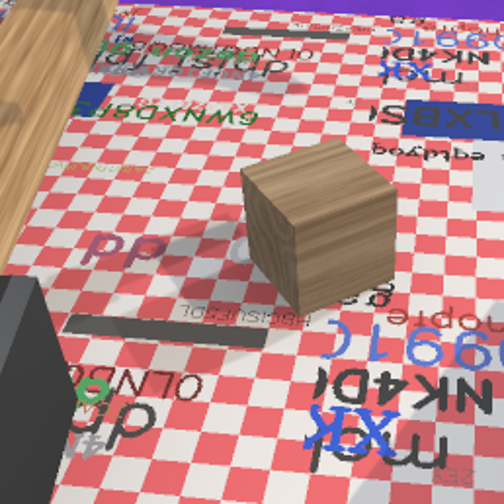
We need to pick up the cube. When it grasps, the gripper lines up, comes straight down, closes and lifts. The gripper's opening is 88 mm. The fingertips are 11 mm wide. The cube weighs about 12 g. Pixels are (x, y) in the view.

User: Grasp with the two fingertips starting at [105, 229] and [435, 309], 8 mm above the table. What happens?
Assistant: It slips out as the fingers close.
